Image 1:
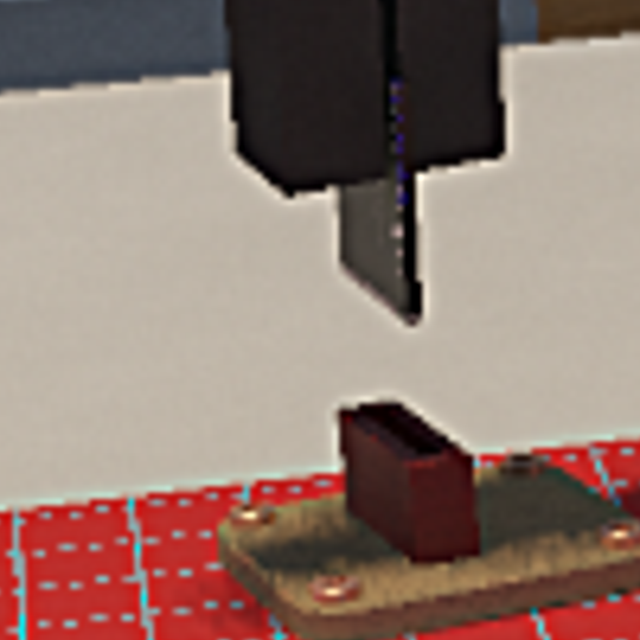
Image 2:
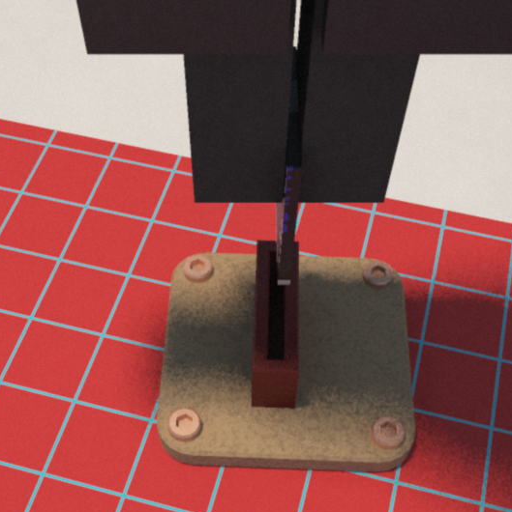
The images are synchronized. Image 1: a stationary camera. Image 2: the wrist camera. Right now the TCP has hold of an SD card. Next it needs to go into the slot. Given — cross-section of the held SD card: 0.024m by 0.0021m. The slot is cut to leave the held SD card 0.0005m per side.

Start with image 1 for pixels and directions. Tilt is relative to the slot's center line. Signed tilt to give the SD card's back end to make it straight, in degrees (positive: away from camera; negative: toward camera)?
+5°
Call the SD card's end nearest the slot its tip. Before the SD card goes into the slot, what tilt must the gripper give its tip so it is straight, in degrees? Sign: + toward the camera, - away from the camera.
+5°
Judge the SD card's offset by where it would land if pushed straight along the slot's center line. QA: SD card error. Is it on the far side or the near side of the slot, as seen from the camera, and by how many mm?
Far side, 4.7 mm
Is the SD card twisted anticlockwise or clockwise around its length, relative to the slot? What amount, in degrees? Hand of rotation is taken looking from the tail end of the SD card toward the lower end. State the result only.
2° anticlockwise
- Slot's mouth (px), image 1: (402, 429)
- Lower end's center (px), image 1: (381, 298)
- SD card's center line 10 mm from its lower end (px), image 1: (377, 224)
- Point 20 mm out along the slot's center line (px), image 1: (389, 278)
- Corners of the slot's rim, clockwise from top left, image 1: (361, 409), (383, 405), (445, 450), (422, 455)
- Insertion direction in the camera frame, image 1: [0.12, 0.93, 0.35]
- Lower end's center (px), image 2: (282, 227)
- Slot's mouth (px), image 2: (276, 301)
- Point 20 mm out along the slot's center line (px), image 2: (281, 235)
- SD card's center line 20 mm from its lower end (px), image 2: (287, 155)
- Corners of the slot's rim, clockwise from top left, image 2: (270, 249), (285, 250), (284, 358), (267, 358)
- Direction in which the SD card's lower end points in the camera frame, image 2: [-0.01, 0.52, 0.85]
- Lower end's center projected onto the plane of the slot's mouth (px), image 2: (278, 280)
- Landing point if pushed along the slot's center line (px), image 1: (392, 420)
